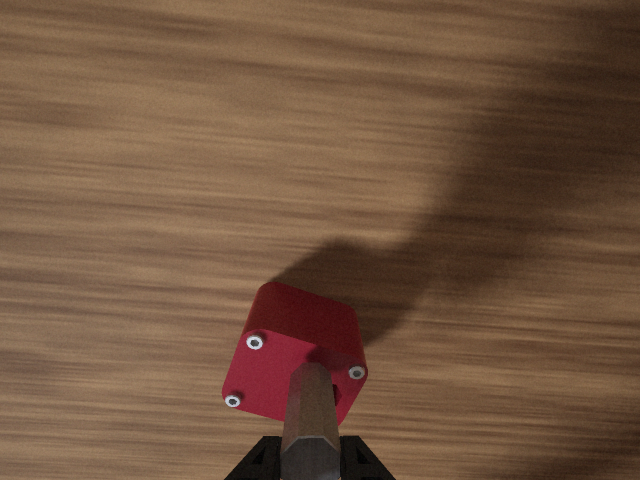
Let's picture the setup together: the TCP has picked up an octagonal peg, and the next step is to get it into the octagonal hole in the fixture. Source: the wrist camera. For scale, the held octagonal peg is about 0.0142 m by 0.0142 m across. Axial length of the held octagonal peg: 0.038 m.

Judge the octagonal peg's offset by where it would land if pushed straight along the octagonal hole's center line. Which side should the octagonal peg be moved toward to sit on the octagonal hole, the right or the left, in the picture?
right

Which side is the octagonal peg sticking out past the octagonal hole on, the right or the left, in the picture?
left

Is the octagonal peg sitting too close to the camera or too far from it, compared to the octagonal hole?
Too close

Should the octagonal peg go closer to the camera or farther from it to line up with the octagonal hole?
Farther

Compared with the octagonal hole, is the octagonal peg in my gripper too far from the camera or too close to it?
It's too close to the camera.

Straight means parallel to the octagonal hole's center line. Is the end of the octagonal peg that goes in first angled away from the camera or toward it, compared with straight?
away
